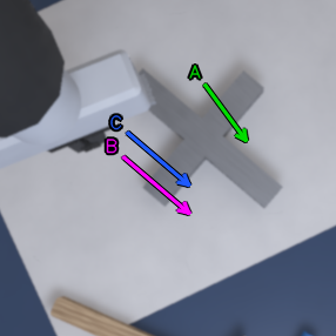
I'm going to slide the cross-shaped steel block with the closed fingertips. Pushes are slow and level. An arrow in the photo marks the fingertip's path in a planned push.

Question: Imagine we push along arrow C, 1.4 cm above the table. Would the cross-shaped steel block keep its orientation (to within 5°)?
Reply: No
